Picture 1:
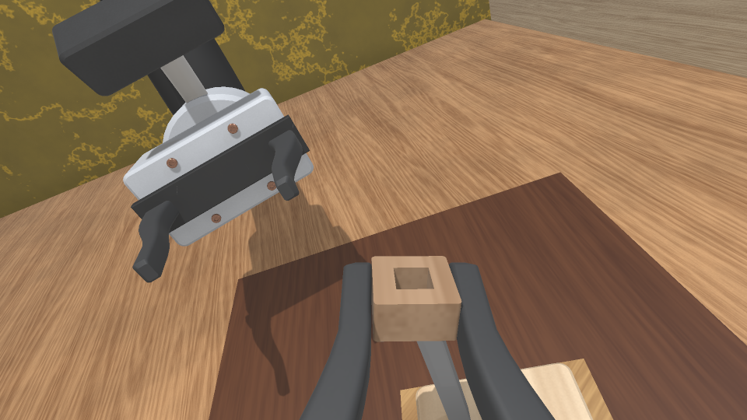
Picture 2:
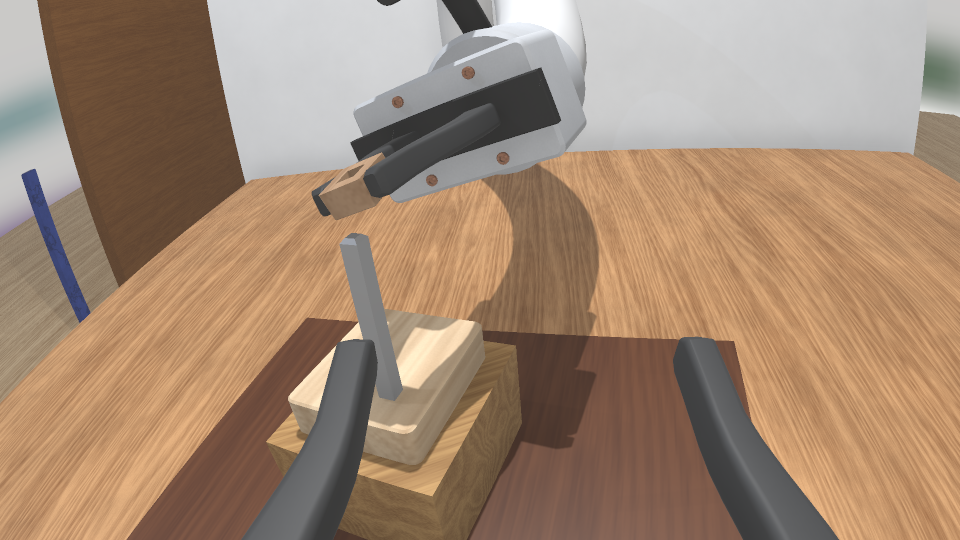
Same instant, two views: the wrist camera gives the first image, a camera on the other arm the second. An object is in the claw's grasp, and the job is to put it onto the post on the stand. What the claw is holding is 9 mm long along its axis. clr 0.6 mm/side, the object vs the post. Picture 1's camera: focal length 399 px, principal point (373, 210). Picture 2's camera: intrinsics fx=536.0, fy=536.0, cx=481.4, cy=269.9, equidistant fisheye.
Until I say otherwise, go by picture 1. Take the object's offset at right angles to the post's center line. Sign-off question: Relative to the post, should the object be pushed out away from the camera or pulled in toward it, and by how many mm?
Out away from the camera, 9 mm

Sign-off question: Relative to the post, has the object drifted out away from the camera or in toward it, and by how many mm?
In toward the camera, 9 mm

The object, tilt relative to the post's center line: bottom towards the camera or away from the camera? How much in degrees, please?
7.5° towards

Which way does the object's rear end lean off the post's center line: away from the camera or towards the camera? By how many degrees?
7.5° away

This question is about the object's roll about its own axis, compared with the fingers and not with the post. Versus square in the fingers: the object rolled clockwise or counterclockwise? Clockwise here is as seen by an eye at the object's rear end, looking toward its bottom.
counterclockwise

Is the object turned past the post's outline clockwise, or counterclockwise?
counterclockwise

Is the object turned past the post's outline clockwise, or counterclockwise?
counterclockwise

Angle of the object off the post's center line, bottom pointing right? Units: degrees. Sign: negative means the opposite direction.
-19.7

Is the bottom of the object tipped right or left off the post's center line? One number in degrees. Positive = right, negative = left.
-19.7
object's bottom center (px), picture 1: (410, 314)
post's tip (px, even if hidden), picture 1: (417, 302)
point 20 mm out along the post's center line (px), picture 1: (395, 243)
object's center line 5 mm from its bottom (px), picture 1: (411, 295)
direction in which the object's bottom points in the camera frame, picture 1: [-0.01, 0.90, 0.43]
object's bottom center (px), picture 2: (366, 199)
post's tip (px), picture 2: (352, 235)
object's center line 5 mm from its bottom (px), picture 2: (358, 185)
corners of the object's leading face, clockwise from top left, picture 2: (358, 192), (398, 177), (375, 206), (334, 221)
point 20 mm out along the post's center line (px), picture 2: (339, 171)
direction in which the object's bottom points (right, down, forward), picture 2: [0.44, 0.76, 0.48]
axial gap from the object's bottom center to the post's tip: 8 mm
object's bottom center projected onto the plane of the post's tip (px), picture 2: (371, 222)
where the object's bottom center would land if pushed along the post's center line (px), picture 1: (419, 335)
